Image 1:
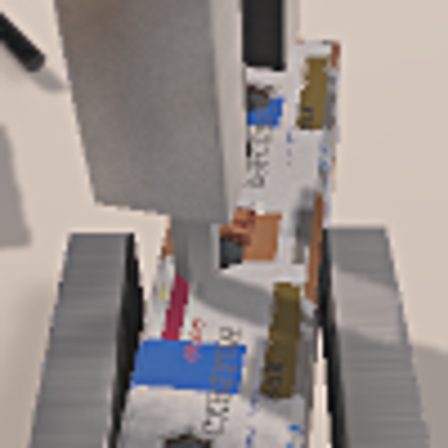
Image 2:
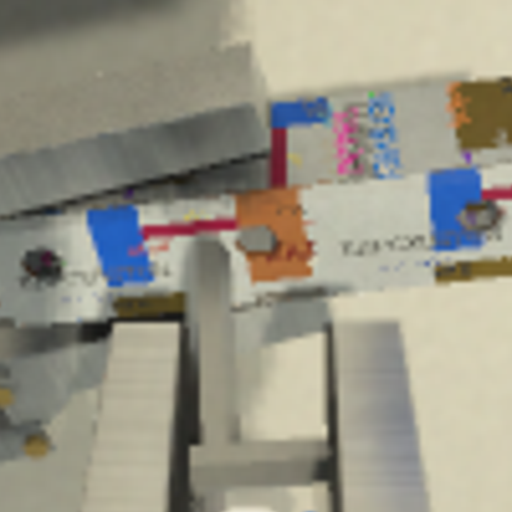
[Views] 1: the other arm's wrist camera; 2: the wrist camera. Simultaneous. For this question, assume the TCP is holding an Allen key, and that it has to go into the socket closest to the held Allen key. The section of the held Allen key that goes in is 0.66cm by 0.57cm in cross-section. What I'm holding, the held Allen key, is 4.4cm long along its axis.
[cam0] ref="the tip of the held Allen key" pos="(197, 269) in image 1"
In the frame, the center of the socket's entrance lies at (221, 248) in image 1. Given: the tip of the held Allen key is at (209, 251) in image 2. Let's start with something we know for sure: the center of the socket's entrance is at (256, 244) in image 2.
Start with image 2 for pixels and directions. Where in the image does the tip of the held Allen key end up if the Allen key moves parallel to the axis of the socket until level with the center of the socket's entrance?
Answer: (209, 238)

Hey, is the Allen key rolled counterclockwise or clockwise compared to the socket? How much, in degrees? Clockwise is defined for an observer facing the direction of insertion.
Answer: Unclear from this view: somewhere between 25.0 degrees clockwise and 4.0 degrees counterclockwise. I'd look again from closer, or from another side.

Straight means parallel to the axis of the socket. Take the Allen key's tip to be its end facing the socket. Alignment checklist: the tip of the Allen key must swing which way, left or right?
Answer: right

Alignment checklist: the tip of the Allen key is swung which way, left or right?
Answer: left

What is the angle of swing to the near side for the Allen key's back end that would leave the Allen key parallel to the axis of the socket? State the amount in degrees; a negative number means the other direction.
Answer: 0.1

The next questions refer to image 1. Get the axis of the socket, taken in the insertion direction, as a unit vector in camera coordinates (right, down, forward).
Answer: [-0.01, 0.77, 0.64]

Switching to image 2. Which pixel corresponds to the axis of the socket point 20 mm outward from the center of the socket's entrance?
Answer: (254, 338)

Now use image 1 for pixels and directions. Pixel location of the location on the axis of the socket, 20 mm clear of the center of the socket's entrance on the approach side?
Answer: (213, 147)

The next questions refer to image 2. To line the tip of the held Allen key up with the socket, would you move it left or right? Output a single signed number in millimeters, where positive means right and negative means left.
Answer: 7.2

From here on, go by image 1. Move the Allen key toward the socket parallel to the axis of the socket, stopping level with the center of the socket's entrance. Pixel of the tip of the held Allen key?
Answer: (199, 283)

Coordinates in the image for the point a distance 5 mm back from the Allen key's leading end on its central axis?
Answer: (195, 243)

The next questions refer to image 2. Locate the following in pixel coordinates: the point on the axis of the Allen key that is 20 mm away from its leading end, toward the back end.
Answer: (211, 348)

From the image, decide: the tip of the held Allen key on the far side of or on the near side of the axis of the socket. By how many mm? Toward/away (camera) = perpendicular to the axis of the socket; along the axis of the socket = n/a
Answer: 0.8 mm to the near side

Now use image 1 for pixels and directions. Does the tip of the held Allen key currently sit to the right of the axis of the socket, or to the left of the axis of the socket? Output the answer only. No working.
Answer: left

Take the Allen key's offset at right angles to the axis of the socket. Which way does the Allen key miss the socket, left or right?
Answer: left
